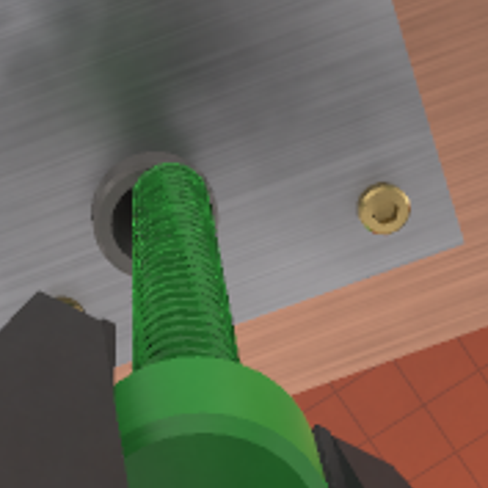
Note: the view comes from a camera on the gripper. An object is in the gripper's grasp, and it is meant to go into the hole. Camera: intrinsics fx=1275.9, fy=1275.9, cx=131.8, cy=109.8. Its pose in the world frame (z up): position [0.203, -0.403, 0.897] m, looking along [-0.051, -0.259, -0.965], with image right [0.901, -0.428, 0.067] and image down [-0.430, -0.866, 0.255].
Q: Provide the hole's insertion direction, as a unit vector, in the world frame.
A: [0.00, 0.00, -1.00]
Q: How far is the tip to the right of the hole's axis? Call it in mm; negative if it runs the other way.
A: 1.6
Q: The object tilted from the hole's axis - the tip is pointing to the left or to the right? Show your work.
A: Tip at [170, 197]
30 mm back along its center line: [186, 375]
If it were straight, that would be at [224, 376]
The difference has a component of 35.8 px to the left
At about 18.55 px/mm, that's 35.8 / 18.55 = 1.9 mm
Its rear end leans asin(1.9 / 30) = 4° that way, so its tip points to the right
So: right
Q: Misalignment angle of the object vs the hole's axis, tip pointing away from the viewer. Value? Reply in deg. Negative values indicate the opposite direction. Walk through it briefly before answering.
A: Tip at [170, 197]
30 mm back along its center line: [186, 375]
If it were straight, that would be at [224, 376]
The difference has a component of 10.2 px toward the viewer
At about 16.83 px/mm, that's 10.2 / 16.83 = 0.6 mm
Its rear end leans asin(0.6 / 30) = 1° that way, so its tip points away from the viewer
So: 1
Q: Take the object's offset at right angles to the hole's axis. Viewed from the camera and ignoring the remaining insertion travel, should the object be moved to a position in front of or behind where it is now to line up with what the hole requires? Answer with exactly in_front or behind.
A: behind
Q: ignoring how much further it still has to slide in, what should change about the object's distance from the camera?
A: make it farther
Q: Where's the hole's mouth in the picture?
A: [156, 223]
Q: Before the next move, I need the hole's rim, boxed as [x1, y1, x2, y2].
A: [111, 179, 201, 265]
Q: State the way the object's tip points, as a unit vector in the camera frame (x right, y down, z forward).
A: [0.00, -0.25, 0.97]
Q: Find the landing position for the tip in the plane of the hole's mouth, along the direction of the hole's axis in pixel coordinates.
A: [170, 196]
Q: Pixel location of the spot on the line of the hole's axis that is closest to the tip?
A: [156, 224]
